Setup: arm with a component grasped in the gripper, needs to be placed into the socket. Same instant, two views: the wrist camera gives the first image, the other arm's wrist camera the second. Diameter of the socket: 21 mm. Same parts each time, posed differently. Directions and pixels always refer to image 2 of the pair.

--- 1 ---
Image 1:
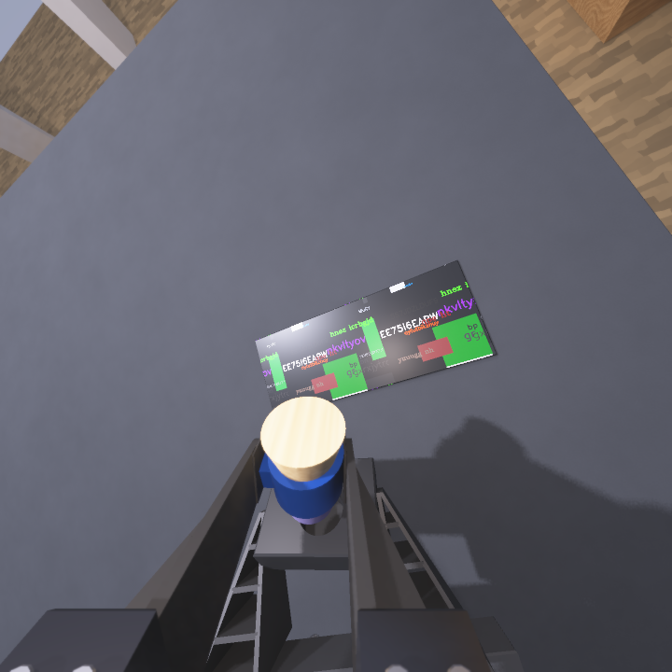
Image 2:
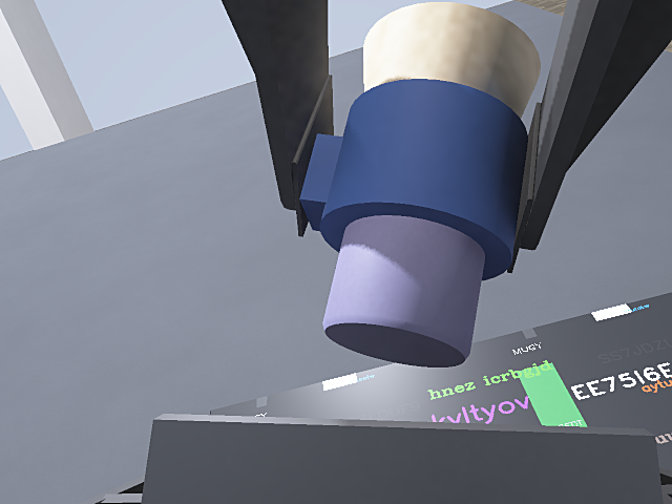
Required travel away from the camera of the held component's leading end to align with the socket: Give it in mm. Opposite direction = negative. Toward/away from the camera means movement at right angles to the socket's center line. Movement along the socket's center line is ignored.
1.1

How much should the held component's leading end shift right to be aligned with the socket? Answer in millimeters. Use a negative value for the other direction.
1.6

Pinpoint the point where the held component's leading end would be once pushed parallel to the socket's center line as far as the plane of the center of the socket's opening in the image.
(392, 437)

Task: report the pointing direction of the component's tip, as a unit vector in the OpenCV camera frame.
[-0.22, 0.91, -0.35]

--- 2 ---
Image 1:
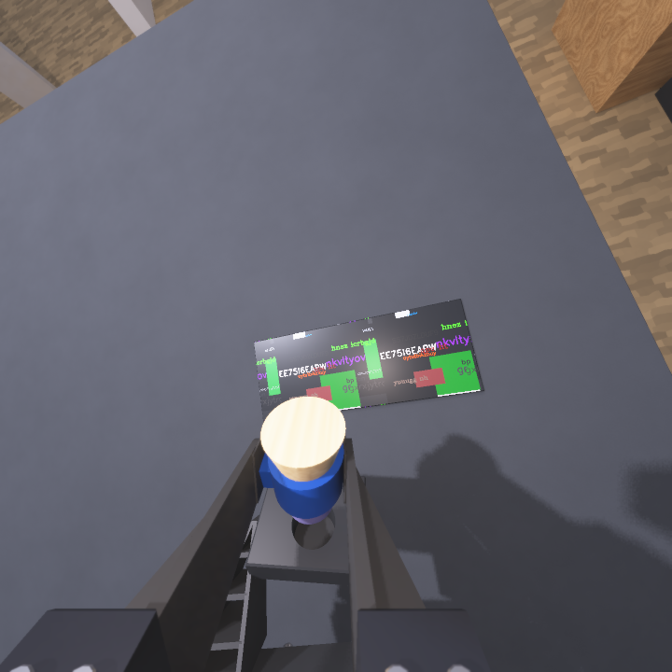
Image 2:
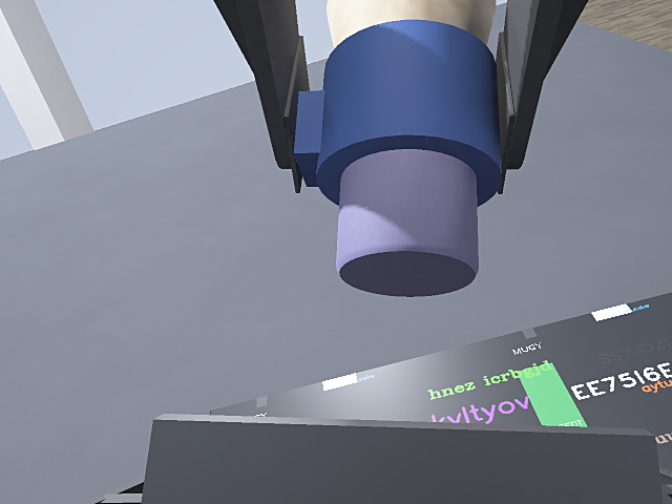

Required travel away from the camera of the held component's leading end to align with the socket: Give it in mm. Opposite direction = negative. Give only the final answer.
0.0

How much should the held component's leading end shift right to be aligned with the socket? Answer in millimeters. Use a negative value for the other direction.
0.0

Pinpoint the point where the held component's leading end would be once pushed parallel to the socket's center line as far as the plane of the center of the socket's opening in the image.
(404, 439)

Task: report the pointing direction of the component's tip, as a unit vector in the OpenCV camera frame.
[-0.05, 0.93, -0.37]

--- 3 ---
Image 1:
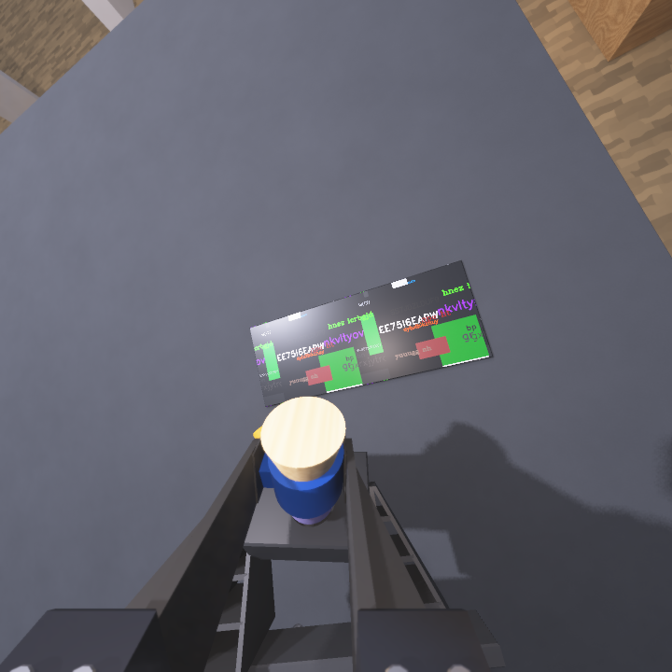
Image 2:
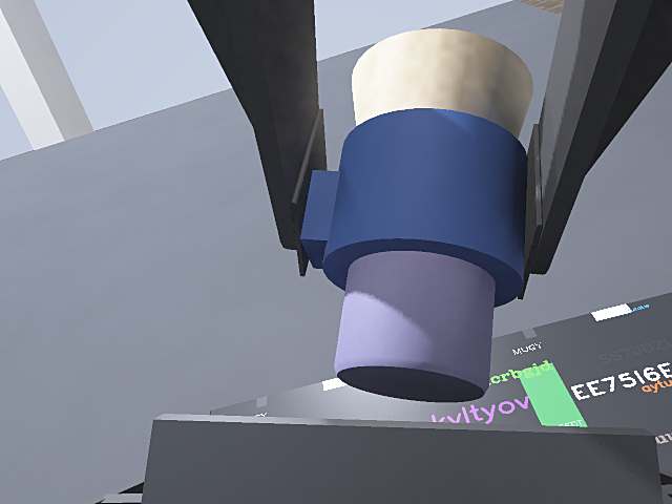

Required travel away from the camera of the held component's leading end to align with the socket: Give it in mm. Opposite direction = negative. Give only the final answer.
2.3

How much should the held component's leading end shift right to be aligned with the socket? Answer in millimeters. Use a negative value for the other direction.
-0.6

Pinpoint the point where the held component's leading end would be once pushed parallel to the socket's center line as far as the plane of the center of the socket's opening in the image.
(408, 437)

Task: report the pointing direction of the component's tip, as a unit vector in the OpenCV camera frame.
[-0.14, 0.91, -0.38]

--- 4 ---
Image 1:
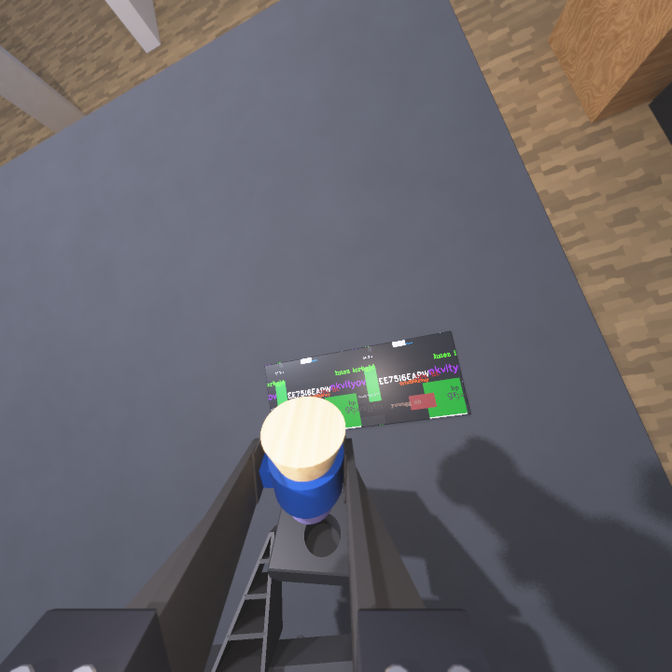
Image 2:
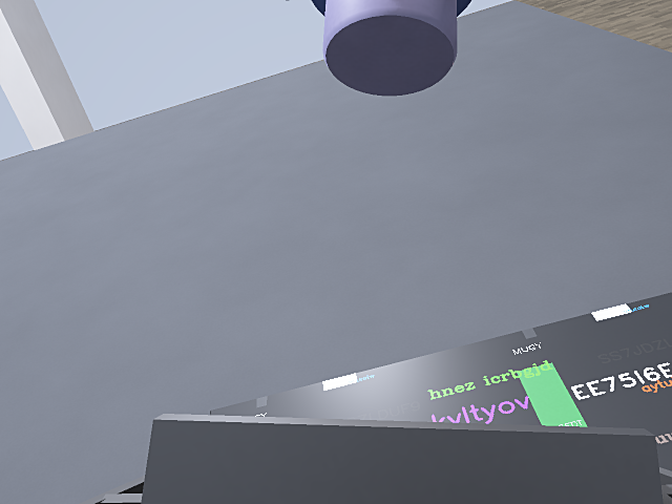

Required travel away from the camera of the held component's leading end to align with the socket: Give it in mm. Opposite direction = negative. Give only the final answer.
6.9

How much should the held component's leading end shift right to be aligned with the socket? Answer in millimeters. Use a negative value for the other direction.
3.1

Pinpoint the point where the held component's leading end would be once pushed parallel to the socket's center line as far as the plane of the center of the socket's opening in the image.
(379, 431)

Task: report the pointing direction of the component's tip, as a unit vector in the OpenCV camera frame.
[-0.05, 0.93, -0.37]
